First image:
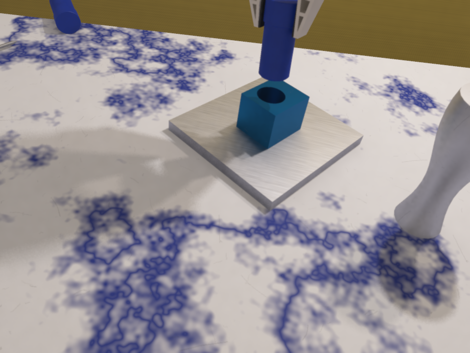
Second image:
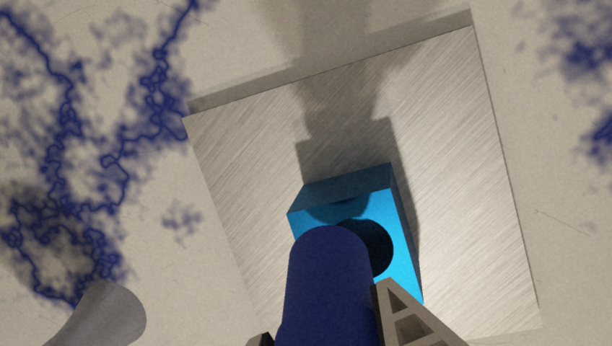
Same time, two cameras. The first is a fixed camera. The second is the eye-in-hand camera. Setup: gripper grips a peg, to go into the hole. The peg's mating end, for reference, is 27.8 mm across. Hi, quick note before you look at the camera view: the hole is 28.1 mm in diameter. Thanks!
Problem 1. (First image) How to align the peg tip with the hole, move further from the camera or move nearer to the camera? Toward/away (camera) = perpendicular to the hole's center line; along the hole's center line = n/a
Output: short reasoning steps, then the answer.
The first image: tip at (273, 75), hole at (271, 95)
The second image: tip at (328, 258), hole at (358, 249)
Let g be the gap along the axis, d the offset away from the first image's camera, and s the offset to the right in the first image
s ≈ -1.6 mm
In the first image it looks 16.8 mm out along the axis: 0.84 g + 0.54 d = 16.8
In the second image it looks -9.8 mm across the axis (right is positive): 0.86 d - 0.51 s = -9.8
Solving: g = 27.9 mm, d = -12.3 mm
=> further

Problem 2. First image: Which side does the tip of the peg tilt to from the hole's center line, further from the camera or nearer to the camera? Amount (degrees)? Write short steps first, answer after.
Tip at (273, 75)
50 mm back along its center line: (281, 18)
If it were straight, that would be at (284, 22)
The difference has a component of 3.7 px further from the camera
At about 0.52 px/mm, that's 3.7 / 0.52 = 7.1 mm
Its tail end leans asin(7.1 / 50) = 8° that way, so its tip points nearer to the camera
=> nearer, 8°
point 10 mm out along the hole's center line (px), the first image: (273, 86)
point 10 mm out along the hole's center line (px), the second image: (357, 260)
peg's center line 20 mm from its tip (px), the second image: (330, 290)
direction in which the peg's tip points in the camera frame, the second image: [0.02, -0.32, 0.95]
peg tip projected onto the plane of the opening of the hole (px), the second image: (337, 227)
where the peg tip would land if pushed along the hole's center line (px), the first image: (268, 101)
